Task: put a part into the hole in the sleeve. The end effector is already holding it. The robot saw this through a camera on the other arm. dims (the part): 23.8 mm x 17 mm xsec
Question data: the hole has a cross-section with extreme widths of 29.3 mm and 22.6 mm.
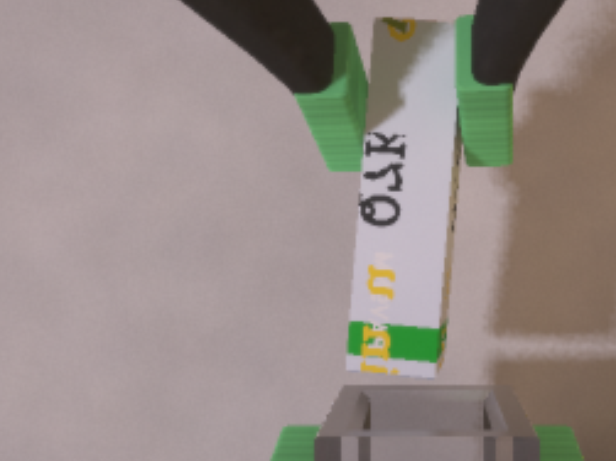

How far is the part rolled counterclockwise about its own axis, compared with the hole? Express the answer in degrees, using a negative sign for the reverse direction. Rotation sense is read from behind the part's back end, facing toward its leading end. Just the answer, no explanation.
-5

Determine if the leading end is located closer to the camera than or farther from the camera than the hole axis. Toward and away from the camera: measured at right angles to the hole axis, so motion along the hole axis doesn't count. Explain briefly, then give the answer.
Leading end at (397, 366), hole at (427, 407)
Gap along the axis ≈ 4.7 mm
Pushed straight in, it lands at (397, 389)
Its miss has a component of 18.0 px farther from the camera
Scale that way ≈ 1.1 px/mm
Offset = 18.0 / 1.1 = 16.4 mm
Answer: farther
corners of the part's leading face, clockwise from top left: (348, 371), (367, 355), (441, 362), (432, 380)
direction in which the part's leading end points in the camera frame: [-0.08, 1.00, 0.00]
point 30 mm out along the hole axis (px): (427, 243)
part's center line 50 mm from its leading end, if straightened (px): (397, 119)
